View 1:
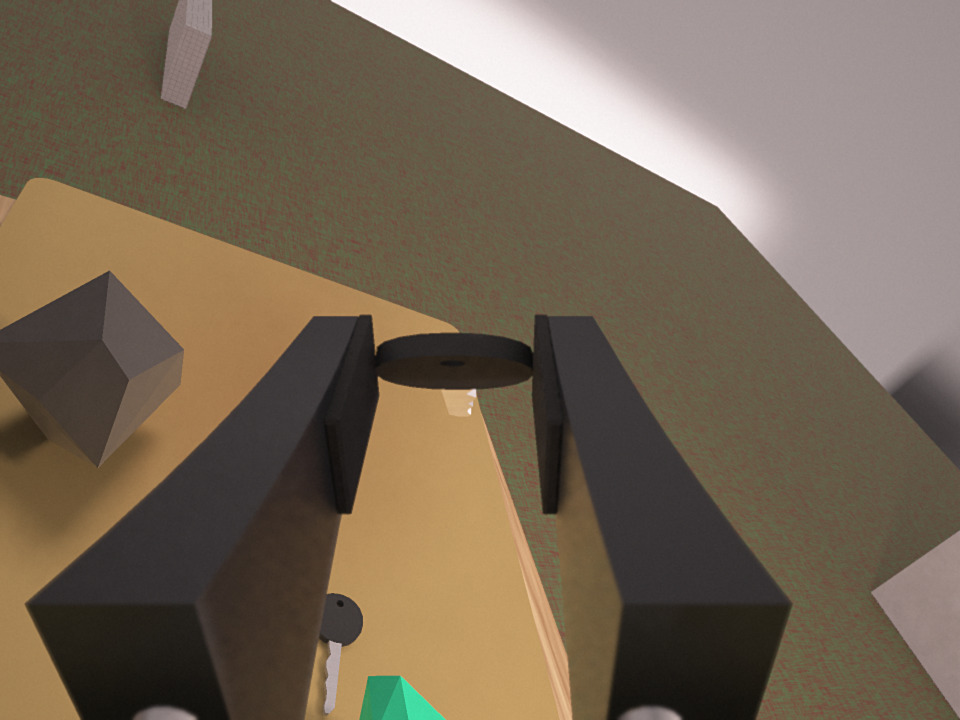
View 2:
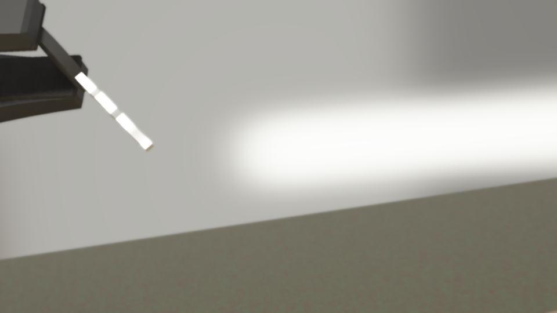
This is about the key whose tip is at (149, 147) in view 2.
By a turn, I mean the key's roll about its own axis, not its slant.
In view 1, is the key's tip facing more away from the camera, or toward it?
Away
